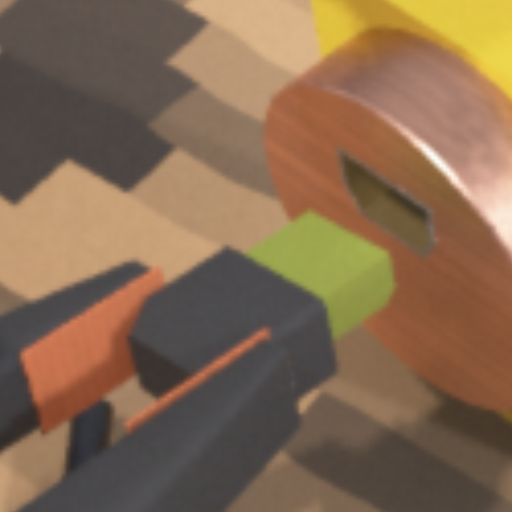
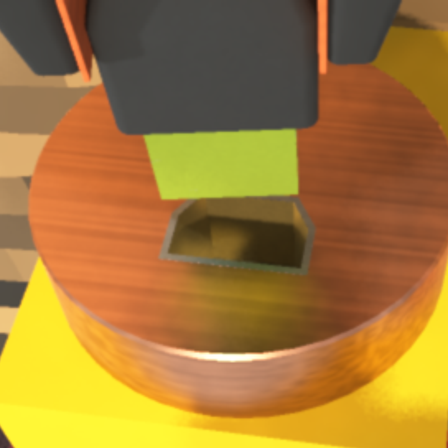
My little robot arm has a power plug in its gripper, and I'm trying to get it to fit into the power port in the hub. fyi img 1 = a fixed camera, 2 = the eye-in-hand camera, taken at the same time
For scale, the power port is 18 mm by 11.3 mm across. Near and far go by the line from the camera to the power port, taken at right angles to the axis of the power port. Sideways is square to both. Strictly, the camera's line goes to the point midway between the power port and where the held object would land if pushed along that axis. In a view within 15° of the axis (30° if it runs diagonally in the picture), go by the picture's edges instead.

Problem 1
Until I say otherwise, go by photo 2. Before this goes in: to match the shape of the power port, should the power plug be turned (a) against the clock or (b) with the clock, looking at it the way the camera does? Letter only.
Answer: b
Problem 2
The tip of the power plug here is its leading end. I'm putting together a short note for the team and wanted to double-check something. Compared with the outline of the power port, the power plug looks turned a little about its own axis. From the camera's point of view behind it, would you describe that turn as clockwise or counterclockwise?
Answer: Counterclockwise
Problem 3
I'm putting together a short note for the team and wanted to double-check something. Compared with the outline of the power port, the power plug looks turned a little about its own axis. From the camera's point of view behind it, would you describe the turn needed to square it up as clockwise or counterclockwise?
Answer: Clockwise
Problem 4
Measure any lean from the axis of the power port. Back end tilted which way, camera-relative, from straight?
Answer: Toward the camera.
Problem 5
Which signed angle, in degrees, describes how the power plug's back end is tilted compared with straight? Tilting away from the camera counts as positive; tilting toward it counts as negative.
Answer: -7°
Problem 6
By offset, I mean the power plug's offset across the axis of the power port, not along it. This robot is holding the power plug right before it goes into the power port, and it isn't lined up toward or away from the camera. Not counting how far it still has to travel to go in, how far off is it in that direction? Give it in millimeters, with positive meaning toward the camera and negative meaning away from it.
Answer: -4 mm
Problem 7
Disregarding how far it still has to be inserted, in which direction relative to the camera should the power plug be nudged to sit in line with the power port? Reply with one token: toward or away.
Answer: toward
